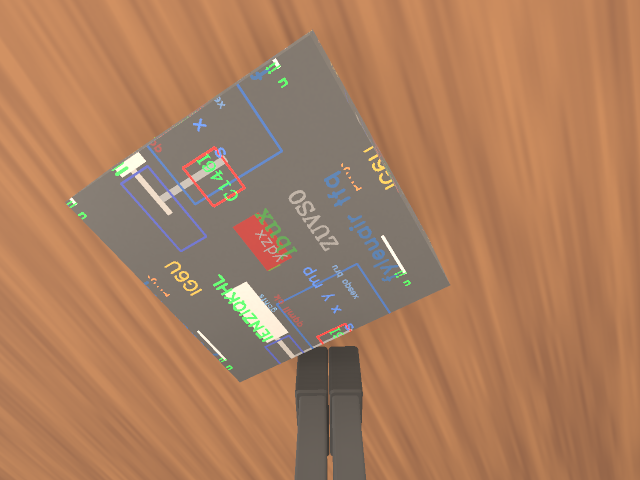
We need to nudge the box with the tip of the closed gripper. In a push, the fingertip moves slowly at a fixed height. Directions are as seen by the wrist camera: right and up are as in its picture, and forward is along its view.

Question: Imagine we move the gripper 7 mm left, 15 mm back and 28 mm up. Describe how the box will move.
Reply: It slides along with almost no turn.
